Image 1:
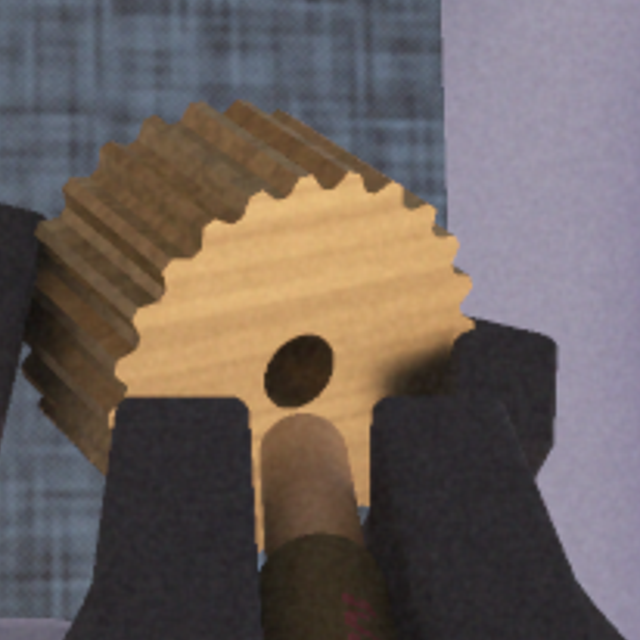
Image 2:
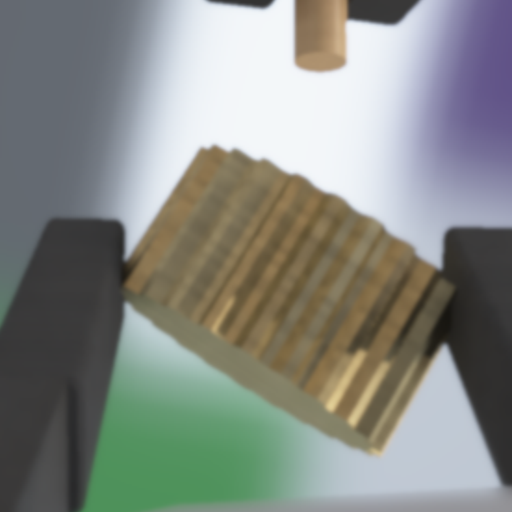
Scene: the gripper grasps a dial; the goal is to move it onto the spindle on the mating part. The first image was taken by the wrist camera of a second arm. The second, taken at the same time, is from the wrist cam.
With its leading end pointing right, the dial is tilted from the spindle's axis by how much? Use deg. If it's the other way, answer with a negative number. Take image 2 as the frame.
31
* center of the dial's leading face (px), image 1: (299, 371)
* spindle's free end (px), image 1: (303, 455)
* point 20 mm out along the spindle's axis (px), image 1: (292, 371)
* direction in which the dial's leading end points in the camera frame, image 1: [0.48, 0.37, -0.80]
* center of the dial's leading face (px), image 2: (326, 232)
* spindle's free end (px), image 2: (320, 62)
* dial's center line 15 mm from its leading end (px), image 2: (257, 346)
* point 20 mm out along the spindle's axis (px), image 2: (321, 227)
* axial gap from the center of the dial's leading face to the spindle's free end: 20.6 mm
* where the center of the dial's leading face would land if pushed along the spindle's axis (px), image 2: (325, 62)
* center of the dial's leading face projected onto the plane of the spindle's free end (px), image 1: (310, 458)
